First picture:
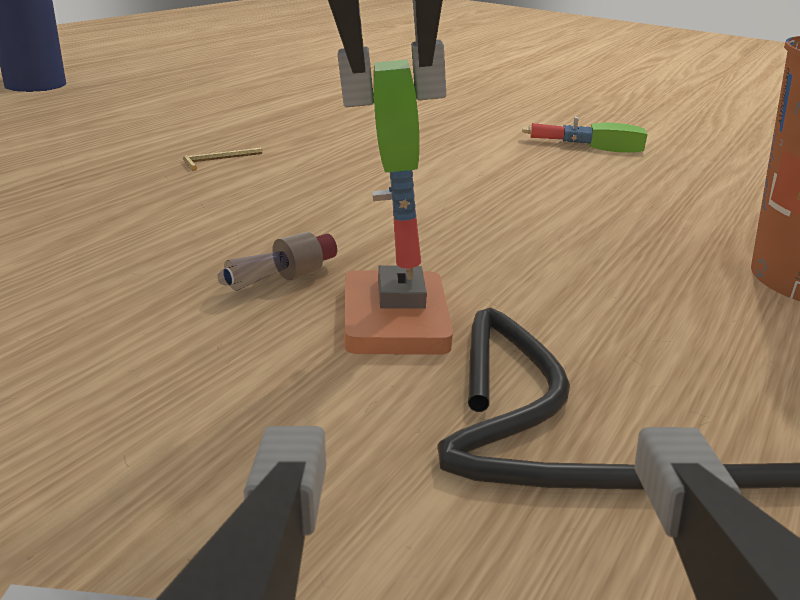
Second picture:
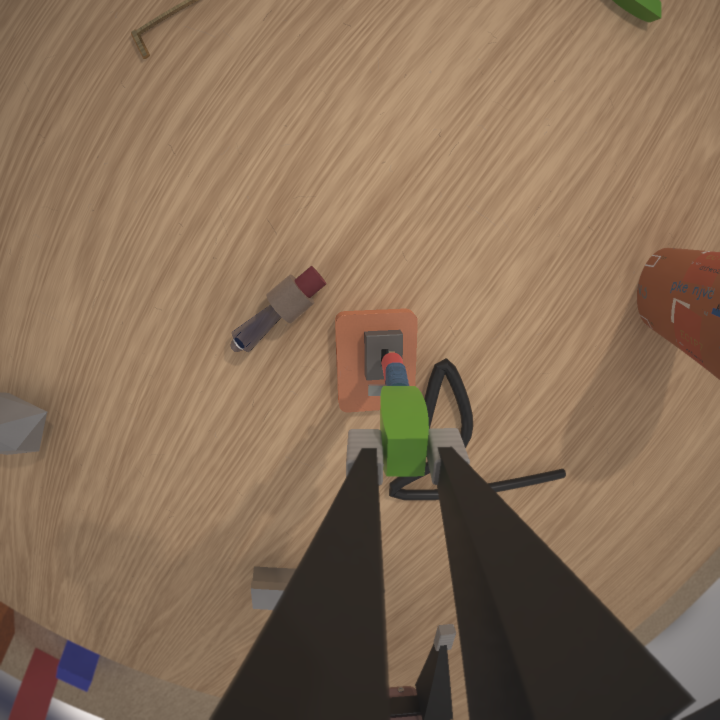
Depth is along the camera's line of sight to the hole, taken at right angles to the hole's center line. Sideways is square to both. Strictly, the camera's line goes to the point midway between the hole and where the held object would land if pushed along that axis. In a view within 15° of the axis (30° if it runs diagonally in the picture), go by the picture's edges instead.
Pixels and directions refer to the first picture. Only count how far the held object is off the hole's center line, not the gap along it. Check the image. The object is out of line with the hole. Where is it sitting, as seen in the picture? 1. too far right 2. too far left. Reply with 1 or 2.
1
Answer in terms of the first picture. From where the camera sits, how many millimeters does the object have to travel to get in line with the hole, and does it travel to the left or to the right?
3.0 mm, to the left
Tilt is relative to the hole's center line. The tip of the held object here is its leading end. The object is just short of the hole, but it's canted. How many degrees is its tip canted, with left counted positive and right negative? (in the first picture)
-7°
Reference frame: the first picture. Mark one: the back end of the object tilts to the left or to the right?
left
